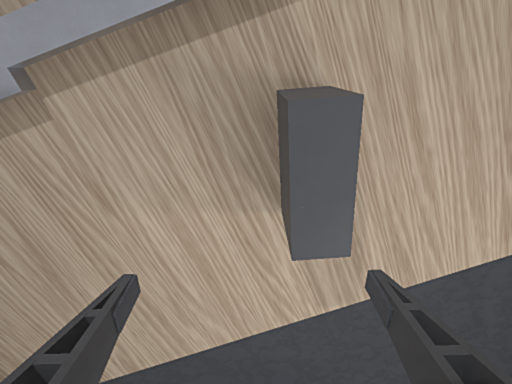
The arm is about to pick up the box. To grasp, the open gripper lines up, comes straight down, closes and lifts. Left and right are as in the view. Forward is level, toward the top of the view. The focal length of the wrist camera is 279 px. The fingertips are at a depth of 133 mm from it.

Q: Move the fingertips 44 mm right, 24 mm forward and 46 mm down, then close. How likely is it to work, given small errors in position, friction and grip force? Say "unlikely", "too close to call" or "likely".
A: too close to call

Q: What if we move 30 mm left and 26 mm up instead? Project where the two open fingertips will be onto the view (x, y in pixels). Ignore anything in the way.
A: (37, 331) and (315, 326)

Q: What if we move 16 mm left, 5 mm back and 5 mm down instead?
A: (112, 283) and (329, 279)

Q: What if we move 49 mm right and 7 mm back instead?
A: (244, 292) and (463, 288)

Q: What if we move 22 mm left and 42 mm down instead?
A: (127, 234) and (304, 231)

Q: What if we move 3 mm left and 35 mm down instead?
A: (156, 239) and (339, 236)

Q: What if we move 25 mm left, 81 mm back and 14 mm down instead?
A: (129, 366) and (298, 362)

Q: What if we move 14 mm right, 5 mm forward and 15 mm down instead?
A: (175, 254) and (382, 250)
